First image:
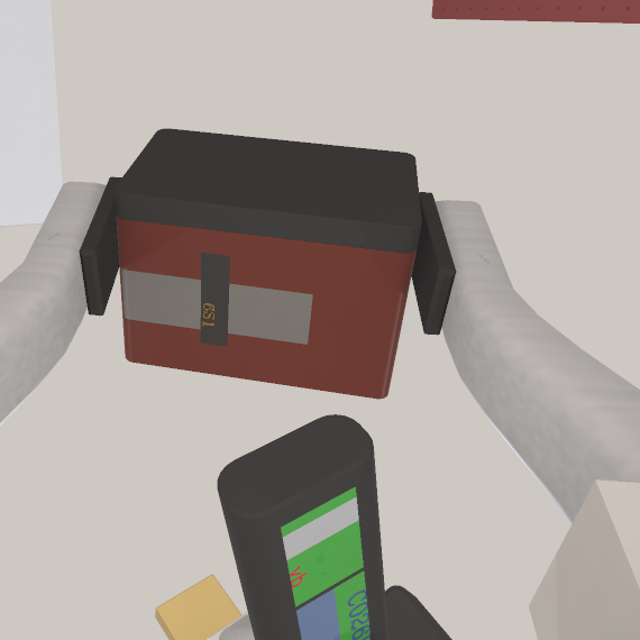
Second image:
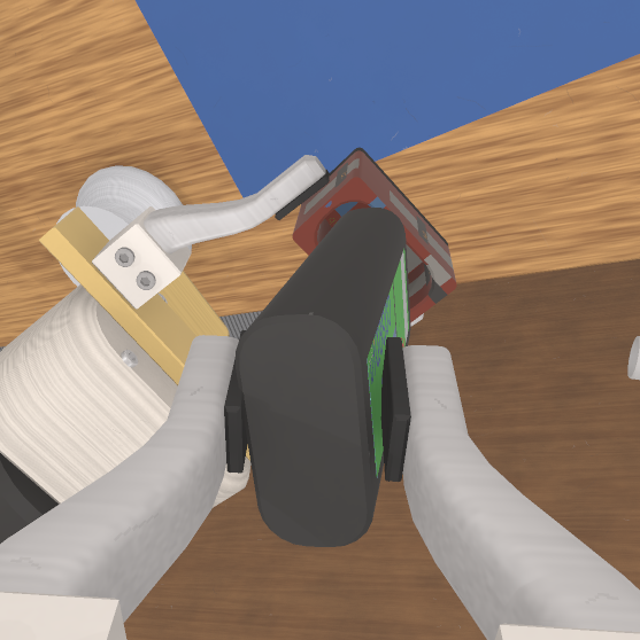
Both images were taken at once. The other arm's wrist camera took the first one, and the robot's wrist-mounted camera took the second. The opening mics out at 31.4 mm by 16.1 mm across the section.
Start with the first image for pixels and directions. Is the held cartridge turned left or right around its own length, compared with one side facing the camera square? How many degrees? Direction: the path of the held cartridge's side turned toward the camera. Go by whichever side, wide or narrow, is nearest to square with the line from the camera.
right, 23°

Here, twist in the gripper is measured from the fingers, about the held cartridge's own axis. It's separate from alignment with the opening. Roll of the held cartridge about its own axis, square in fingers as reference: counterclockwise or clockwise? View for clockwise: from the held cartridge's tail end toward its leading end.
counterclockwise

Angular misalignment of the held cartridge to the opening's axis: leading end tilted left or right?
left

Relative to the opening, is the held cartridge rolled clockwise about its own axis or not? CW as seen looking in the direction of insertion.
yes

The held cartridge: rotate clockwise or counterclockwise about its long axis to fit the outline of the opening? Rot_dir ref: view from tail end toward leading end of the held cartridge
counterclockwise

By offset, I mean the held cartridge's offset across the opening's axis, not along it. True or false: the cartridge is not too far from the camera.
False

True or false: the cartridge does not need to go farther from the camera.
True
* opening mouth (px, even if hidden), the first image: (263,331)
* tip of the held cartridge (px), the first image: (295,460)
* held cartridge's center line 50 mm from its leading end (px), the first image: (321,622)
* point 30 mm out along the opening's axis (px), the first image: (254,470)
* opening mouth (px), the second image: (375,261)
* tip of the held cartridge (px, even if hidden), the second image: (372,283)
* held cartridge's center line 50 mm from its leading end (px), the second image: (329,383)
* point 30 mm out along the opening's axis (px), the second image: (374,318)
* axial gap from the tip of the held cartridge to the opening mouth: 32.2 mm
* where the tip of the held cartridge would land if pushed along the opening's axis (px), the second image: (373,226)
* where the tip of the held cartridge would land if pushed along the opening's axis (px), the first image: (311,315)
